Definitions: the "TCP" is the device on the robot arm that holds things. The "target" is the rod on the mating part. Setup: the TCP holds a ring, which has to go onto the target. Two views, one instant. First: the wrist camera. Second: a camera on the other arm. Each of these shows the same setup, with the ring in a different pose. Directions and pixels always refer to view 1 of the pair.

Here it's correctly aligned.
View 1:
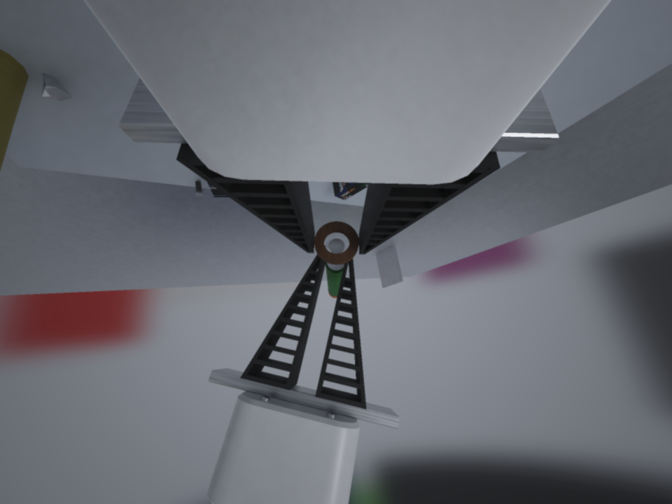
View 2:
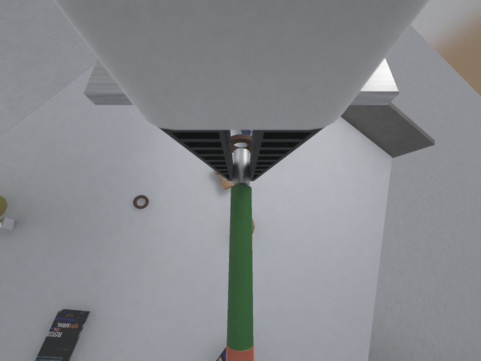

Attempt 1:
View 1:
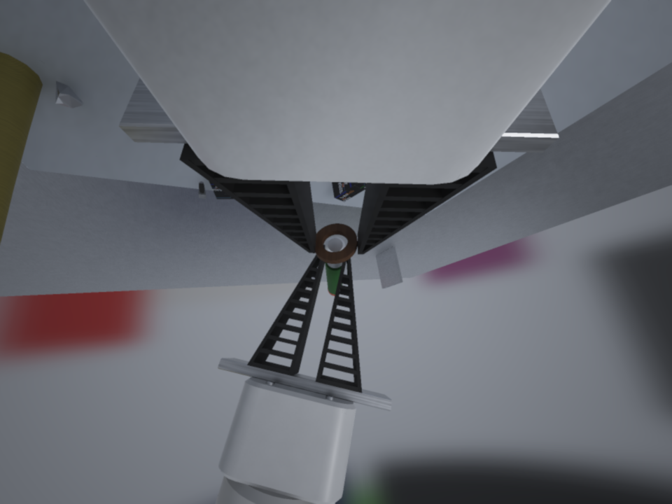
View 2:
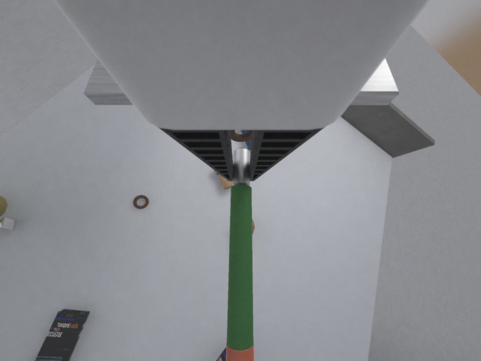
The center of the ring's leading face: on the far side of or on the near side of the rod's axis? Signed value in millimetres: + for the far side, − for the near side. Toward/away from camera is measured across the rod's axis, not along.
-6.2
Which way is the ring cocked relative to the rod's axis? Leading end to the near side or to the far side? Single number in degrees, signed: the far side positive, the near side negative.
-12
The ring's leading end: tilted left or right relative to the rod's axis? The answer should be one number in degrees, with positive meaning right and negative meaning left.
9
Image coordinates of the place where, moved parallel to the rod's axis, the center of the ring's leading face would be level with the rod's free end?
[335, 253]
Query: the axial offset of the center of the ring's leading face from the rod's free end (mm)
15.0

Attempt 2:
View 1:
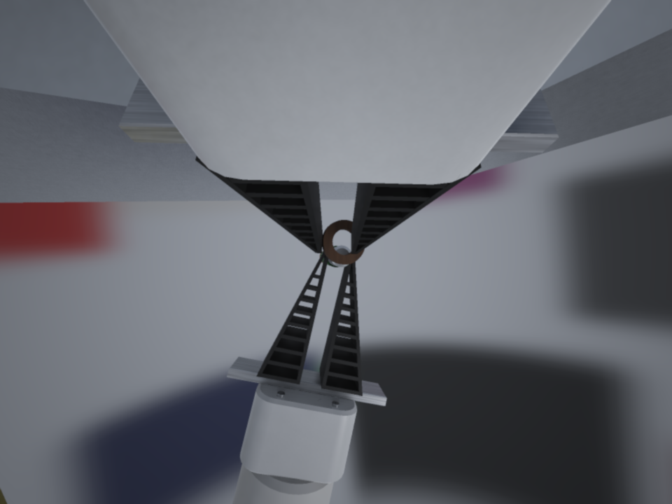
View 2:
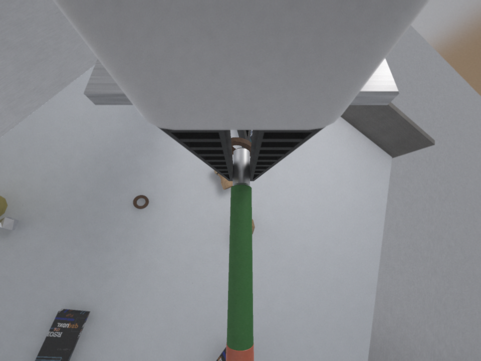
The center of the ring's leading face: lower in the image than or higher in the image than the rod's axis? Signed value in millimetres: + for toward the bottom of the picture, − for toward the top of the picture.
-8.6
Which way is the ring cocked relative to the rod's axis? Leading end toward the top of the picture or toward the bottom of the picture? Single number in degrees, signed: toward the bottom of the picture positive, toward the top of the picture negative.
-1
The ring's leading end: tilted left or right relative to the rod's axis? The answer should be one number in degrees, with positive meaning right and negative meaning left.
-12
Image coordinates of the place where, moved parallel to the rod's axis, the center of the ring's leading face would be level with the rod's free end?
[341, 242]
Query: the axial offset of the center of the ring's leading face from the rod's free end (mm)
4.8

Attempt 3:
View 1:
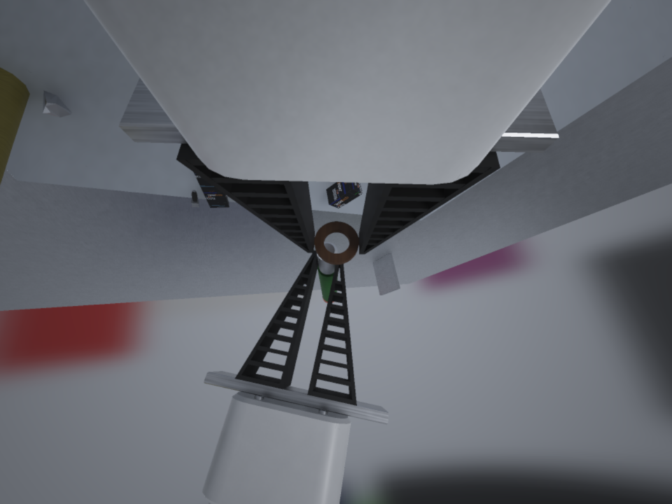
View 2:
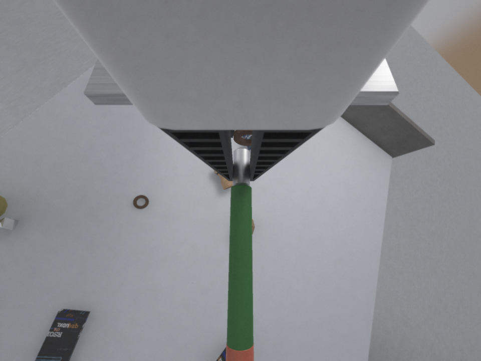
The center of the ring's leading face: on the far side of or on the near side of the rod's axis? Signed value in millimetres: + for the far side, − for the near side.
-0.7
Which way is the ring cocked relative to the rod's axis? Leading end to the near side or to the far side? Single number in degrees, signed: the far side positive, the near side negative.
2
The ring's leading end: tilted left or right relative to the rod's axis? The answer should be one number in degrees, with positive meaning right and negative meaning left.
0
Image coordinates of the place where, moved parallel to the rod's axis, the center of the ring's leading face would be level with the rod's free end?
[336, 251]
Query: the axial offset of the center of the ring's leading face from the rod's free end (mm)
11.6

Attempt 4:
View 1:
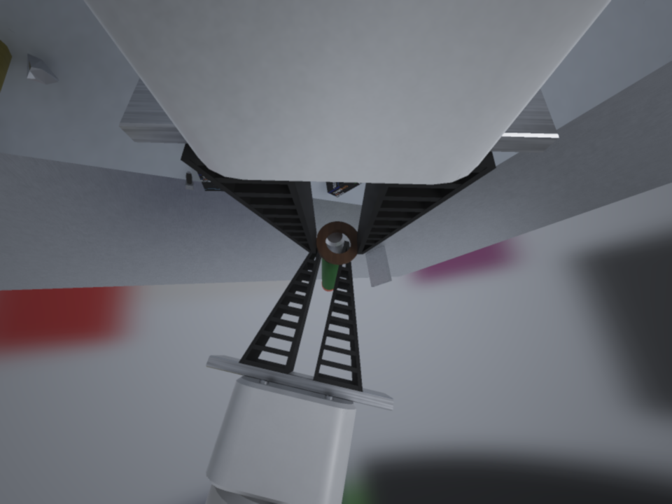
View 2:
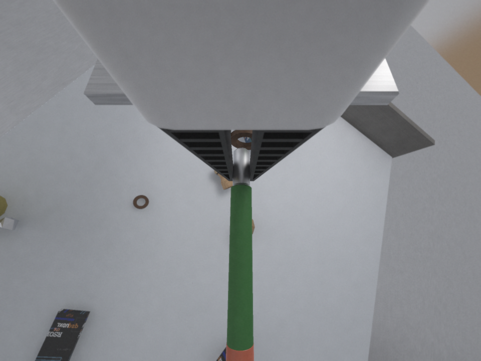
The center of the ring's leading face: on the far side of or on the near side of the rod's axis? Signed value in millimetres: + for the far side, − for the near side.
-7.3
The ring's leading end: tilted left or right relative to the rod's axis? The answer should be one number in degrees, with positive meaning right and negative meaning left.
-4
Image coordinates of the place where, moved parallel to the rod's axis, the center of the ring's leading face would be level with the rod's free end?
[337, 246]
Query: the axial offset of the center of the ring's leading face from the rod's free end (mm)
4.1
